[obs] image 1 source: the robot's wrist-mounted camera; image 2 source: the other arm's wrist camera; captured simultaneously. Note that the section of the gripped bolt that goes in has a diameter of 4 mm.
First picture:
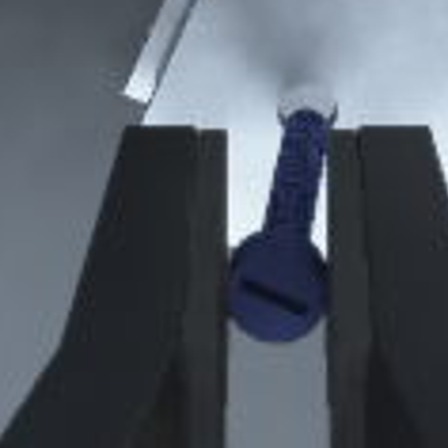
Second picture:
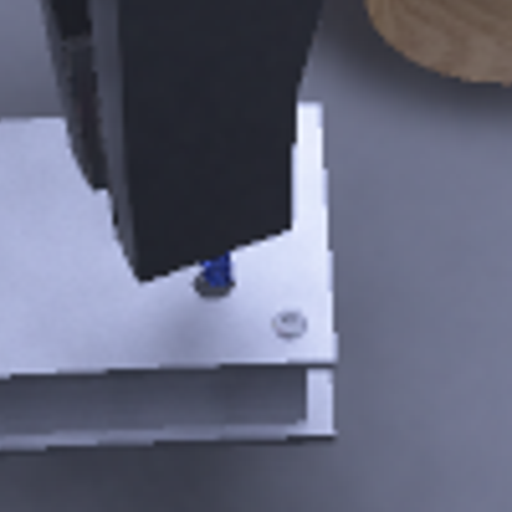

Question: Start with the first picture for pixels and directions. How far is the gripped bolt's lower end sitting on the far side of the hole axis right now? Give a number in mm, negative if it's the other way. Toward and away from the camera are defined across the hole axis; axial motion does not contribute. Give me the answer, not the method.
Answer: 1
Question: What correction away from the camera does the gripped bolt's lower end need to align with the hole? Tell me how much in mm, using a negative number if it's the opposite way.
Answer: -1
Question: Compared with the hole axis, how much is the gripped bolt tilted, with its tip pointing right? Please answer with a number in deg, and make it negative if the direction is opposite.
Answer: 5.7
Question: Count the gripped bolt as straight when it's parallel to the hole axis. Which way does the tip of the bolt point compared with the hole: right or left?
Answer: Right
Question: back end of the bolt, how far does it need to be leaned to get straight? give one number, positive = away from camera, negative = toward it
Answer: +8.1°
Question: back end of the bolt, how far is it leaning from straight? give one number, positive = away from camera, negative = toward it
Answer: -8.1°
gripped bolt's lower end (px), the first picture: (306, 128)
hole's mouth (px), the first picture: (307, 111)
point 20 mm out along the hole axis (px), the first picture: (311, 259)
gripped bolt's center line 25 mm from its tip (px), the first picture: (277, 281)
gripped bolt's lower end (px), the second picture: (219, 275)
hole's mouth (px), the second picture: (213, 283)
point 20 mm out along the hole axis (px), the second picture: (204, 179)
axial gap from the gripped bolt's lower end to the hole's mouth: 1 mm
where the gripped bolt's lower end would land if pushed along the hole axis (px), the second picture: (220, 281)
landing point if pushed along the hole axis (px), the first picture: (306, 120)
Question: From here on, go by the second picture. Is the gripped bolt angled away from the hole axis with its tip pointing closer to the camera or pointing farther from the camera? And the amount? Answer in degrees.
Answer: farther, 8.2°
